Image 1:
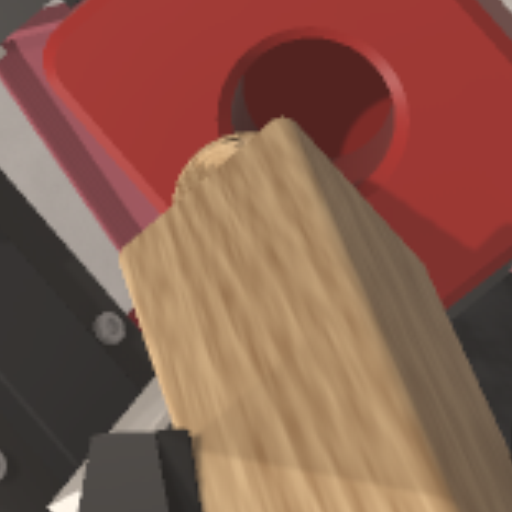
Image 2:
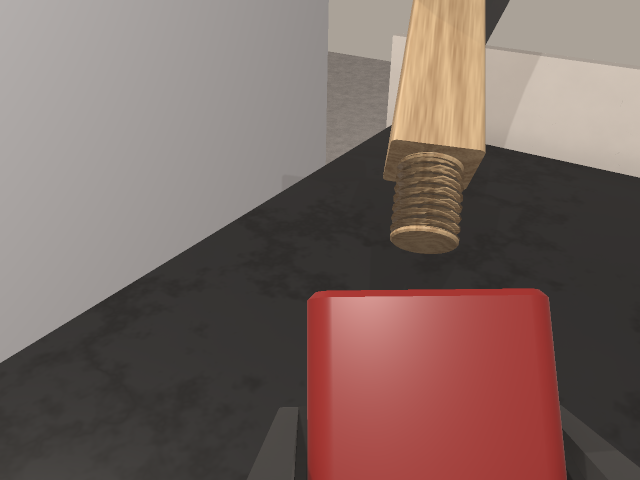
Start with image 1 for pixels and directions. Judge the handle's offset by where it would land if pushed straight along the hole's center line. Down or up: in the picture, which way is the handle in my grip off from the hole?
down

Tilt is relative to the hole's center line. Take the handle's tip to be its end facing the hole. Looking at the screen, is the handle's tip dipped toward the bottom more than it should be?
No

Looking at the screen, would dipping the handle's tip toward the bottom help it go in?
Yes

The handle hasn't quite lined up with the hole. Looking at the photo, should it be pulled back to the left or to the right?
It should be pulled back to the right.

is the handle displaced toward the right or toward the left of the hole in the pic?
toward the left

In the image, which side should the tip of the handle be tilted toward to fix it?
Right
